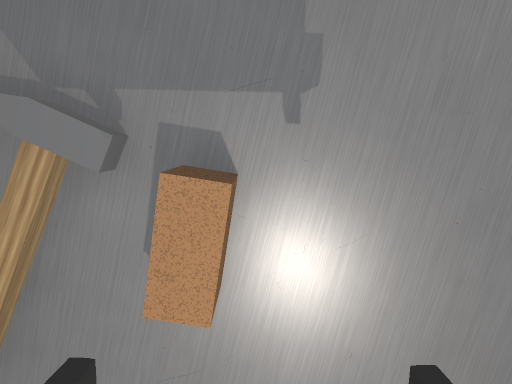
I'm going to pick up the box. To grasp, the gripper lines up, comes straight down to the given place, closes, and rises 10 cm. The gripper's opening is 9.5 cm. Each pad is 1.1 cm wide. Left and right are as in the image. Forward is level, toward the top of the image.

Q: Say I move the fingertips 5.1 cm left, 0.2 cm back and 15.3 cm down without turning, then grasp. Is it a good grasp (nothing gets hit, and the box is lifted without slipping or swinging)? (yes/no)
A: yes
